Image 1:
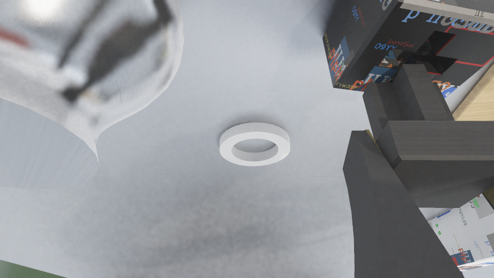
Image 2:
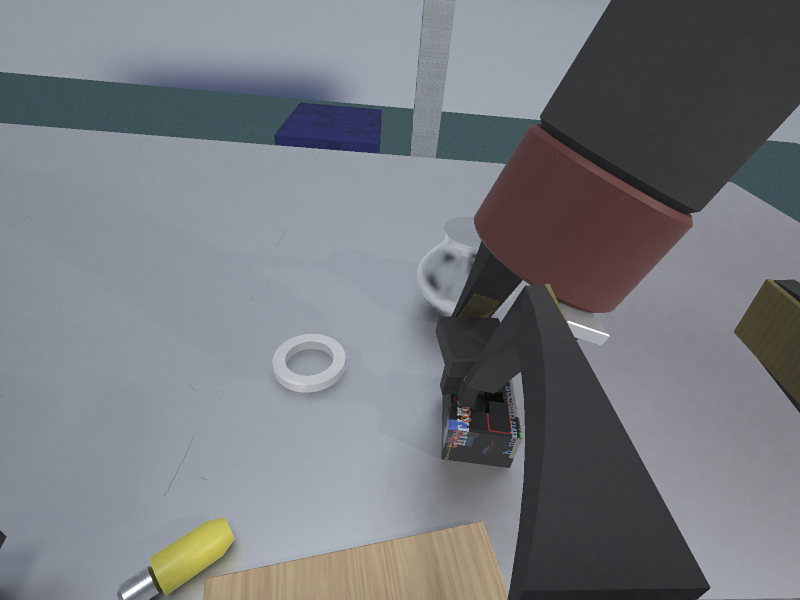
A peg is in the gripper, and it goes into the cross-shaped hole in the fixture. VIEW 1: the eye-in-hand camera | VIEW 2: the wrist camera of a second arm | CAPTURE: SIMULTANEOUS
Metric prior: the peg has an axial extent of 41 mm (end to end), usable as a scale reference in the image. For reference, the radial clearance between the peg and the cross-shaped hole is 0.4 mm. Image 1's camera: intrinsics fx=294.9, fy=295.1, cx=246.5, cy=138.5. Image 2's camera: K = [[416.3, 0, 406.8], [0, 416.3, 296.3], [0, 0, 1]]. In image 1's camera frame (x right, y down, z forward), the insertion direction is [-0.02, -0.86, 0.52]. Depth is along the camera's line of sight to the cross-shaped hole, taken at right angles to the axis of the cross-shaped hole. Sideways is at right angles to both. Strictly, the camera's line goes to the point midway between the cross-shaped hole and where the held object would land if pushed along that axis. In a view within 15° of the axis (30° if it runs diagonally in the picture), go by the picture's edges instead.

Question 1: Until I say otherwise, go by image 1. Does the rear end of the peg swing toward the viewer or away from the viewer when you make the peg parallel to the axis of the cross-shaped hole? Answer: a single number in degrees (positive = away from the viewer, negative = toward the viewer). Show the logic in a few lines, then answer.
If it were straight, the peg would be seen about 55° from end-on
It's seen about 52° from end-on
Its rear end leans 55 - 52 = 3° toward the viewer, so its tip points away from the viewer
Final answer: 3

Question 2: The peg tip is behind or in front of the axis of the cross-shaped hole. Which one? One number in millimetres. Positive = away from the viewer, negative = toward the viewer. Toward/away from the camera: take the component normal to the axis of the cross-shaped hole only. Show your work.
Image 1: tip at [398, 89], cross-shaped hole at [417, 62]
Image 2: tip at [461, 389], cross-shaped hole at [481, 394]
Let g be the gap along the axis, d the offset away from image 1's camera, and s the offset to the right in image 1
s ≈ -9.0 mm
In image 1 it looks 6.6 mm out along the axis: 0.79 g + 0.62 d + 0.03 s = 6.6
In image 2 it looks -1.0 mm out along the axis: 0.67 g - 0.66 d - 0.33 s = -1.0
Solving: g = 2.2 mm, d = 8.3 mm
Final answer: 8.3

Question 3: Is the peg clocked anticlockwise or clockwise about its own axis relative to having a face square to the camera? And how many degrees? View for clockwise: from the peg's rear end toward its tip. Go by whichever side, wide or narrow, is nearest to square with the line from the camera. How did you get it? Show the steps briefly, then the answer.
Across its tip, its midline runs from [365, 89] to [431, 89]
Square to the camera, that would run from [365, 101] to [435, 76]
So it's rolled about 33° clockwise
Final answer: 33 degrees clockwise

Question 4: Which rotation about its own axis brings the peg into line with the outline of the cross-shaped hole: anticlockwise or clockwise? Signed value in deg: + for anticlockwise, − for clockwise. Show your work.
Across its tip, its midline runs from [365, 89] to [431, 89]
Matched to the cross-shaped hole, that would run from [368, 84] to [427, 94]
So it's rolled about 13° anticlockwise
Final answer: -13
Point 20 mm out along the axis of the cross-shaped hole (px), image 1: [437, 107]
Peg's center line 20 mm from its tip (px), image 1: [414, 131]
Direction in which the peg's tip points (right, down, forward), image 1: [0.02, -0.83, 0.56]
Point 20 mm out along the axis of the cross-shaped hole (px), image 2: [488, 371]
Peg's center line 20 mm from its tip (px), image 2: [469, 365]
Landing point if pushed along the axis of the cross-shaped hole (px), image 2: [461, 392]
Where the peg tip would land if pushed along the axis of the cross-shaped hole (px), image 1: [396, 85]

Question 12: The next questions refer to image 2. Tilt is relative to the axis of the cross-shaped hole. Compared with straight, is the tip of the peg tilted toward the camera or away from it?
The tip is tilted 3° toward the camera.

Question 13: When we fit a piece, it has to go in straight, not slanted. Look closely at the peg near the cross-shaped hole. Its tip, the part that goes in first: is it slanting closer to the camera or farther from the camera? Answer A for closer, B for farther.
A

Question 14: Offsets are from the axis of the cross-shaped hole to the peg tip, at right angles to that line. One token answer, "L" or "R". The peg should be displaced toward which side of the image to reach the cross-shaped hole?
R

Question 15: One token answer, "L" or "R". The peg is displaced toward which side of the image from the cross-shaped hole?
L

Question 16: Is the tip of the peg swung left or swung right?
It's swung left.

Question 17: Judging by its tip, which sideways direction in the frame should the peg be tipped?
Right
